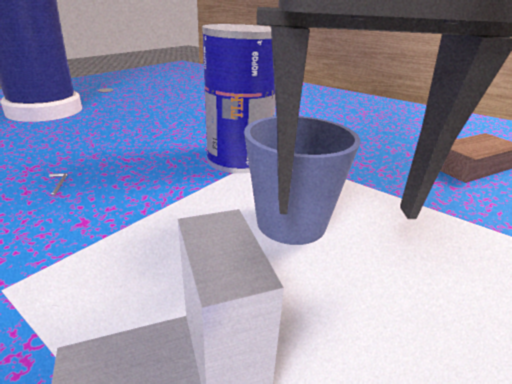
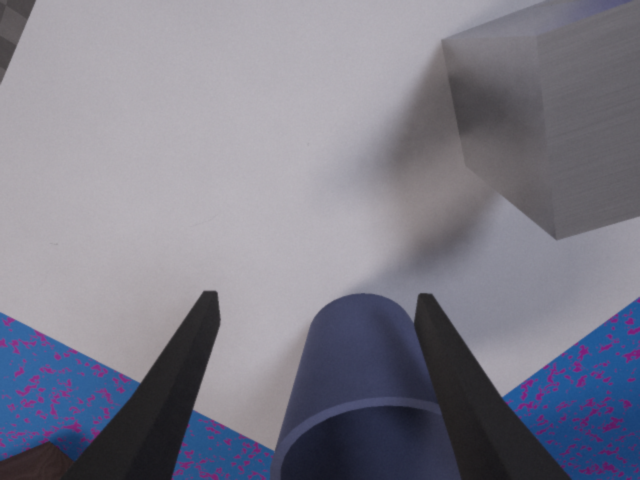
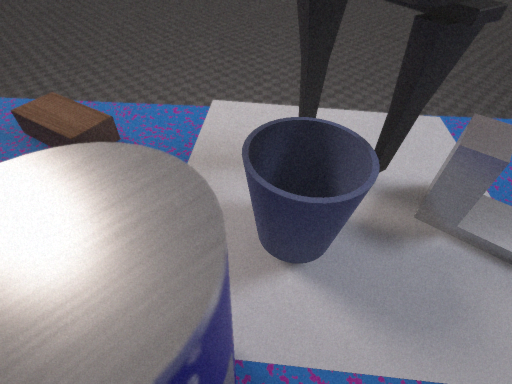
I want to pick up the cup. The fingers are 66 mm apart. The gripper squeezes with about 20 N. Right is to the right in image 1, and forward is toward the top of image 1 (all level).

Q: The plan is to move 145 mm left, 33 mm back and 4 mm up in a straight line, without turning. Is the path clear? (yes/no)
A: yes
